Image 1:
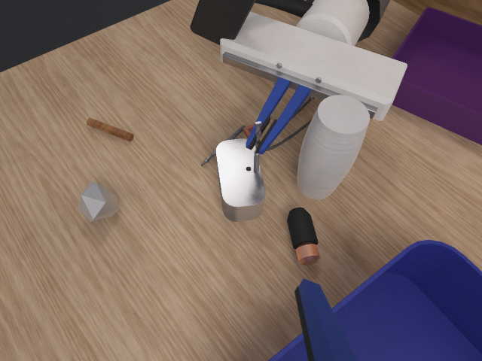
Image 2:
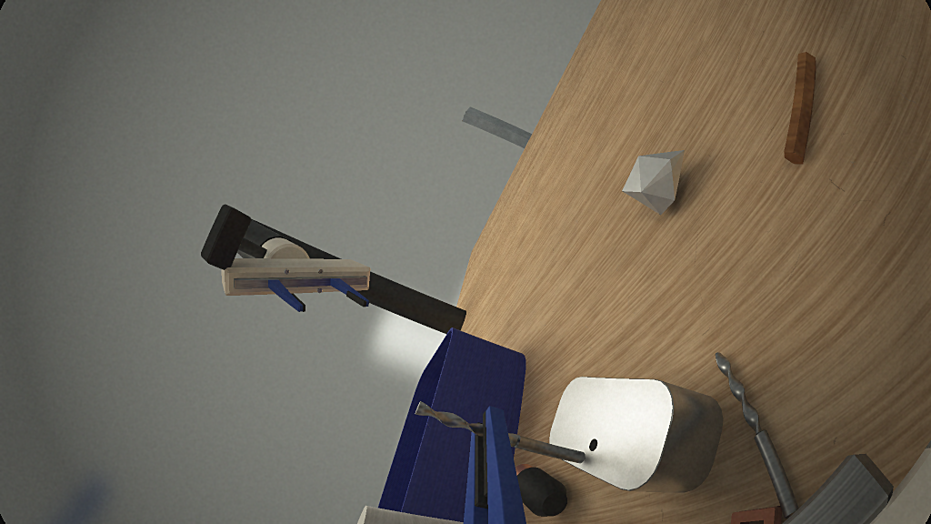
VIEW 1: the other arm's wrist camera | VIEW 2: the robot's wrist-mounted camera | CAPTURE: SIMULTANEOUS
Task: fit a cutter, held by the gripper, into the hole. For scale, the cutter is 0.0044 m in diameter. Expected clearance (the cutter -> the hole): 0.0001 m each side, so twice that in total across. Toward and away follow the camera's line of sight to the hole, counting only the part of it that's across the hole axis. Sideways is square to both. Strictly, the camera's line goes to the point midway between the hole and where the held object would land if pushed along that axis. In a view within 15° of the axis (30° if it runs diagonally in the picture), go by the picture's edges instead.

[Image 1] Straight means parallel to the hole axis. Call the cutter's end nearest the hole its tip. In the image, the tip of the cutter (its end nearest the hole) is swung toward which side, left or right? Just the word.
right

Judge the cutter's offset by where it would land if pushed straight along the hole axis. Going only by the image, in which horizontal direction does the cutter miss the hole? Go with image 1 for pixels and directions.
Rightward

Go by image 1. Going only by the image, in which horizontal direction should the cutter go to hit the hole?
Leftward

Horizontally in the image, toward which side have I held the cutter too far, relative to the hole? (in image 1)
The right.

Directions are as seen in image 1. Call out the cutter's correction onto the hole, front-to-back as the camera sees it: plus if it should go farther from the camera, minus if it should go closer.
+2.1 mm
